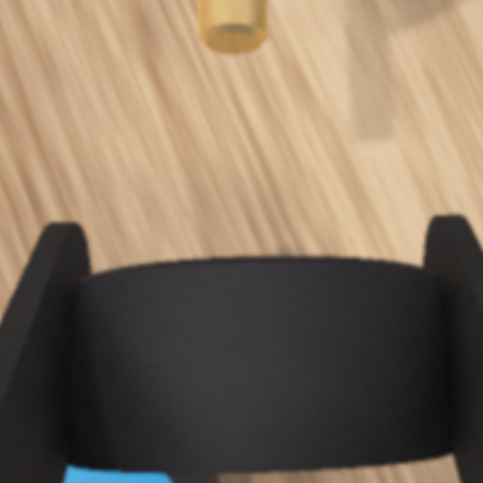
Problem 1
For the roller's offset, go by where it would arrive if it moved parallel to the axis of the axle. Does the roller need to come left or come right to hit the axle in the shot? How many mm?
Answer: Left, 2.5 mm
